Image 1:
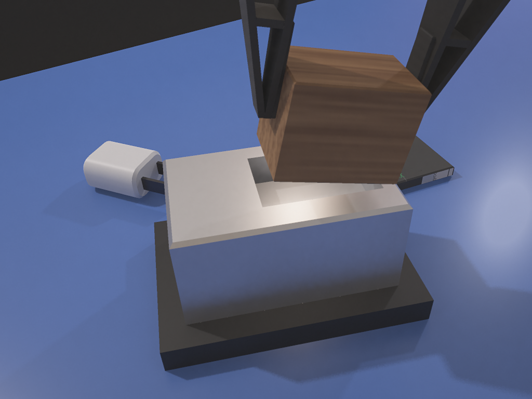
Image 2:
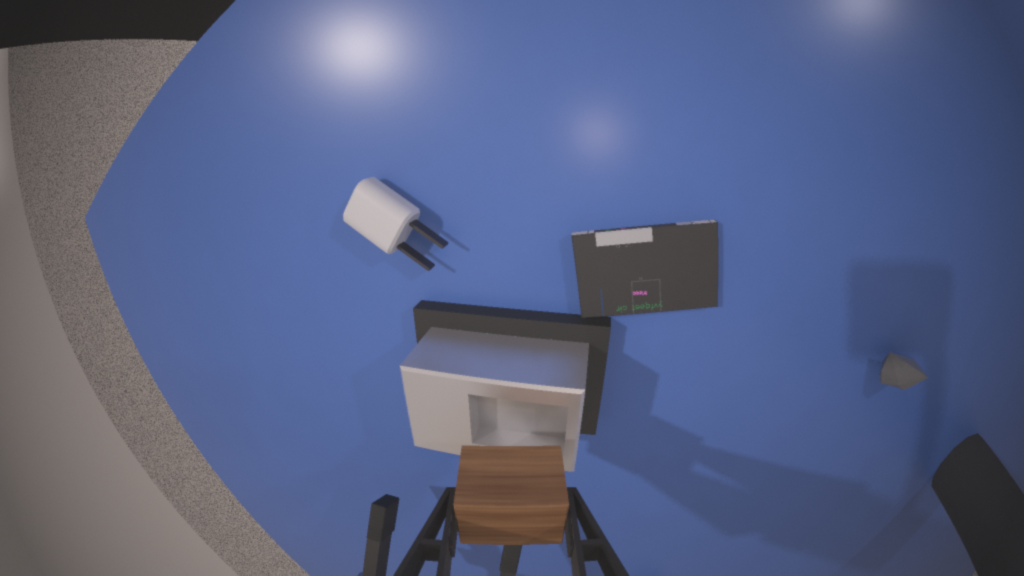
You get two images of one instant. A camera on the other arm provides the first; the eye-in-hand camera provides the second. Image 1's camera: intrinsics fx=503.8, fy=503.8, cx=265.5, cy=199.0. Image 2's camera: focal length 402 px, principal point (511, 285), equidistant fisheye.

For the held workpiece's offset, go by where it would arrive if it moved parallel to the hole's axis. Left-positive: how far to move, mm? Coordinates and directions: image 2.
2.4 mm

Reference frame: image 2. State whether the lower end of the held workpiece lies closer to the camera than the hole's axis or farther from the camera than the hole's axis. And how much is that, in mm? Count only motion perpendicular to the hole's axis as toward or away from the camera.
10.4 mm farther

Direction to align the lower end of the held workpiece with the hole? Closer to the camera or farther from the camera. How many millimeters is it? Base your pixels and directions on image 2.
10.4 mm closer

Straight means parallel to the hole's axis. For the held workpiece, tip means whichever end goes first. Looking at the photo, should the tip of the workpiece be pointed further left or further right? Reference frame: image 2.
It should be pointed further right.

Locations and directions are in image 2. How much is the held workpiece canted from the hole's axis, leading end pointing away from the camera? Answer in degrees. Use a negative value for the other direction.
2

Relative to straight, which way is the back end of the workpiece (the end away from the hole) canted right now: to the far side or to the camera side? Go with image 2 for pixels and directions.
Camera side

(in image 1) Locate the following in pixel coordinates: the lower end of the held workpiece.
(323, 159)

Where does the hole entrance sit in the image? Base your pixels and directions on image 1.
(312, 172)

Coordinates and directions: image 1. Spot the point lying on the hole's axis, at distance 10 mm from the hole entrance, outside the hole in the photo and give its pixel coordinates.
(313, 146)

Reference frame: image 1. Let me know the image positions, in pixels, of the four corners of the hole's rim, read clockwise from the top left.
(247, 158), (355, 142), (383, 188), (262, 207)

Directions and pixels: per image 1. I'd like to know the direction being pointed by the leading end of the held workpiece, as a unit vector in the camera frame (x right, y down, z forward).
[-0.17, 0.79, 0.59]

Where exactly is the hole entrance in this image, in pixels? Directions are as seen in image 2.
(517, 427)

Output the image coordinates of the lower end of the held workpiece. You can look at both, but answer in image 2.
(511, 467)

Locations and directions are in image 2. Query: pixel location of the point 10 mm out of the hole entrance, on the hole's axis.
(511, 444)

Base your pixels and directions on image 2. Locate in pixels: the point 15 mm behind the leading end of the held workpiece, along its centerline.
(511, 496)

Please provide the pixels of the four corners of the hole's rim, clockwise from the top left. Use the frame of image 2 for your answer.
(468, 394), (568, 406), (563, 456), (471, 443)

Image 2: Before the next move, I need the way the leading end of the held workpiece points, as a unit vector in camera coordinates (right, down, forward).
[0.00, -0.37, 0.93]

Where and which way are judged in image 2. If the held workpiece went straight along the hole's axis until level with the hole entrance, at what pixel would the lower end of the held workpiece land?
(517, 445)

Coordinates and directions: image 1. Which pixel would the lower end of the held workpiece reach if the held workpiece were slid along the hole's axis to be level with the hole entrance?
(322, 192)
